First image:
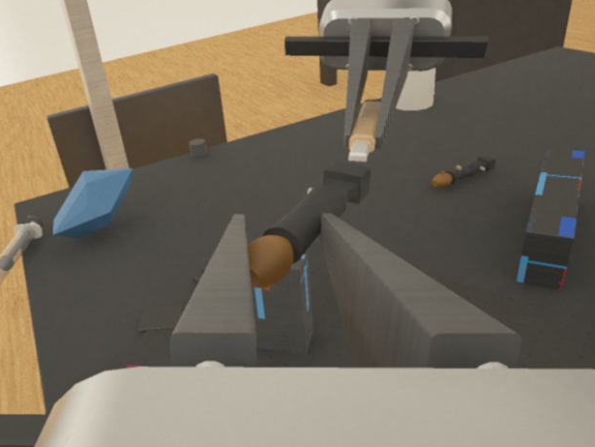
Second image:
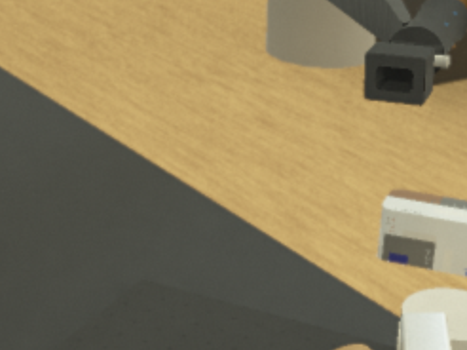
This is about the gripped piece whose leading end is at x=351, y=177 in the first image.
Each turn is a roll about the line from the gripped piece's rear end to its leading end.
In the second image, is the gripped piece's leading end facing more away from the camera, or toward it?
toward
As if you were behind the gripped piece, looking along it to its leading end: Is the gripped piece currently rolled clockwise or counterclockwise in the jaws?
counterclockwise
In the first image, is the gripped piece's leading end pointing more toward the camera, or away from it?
away
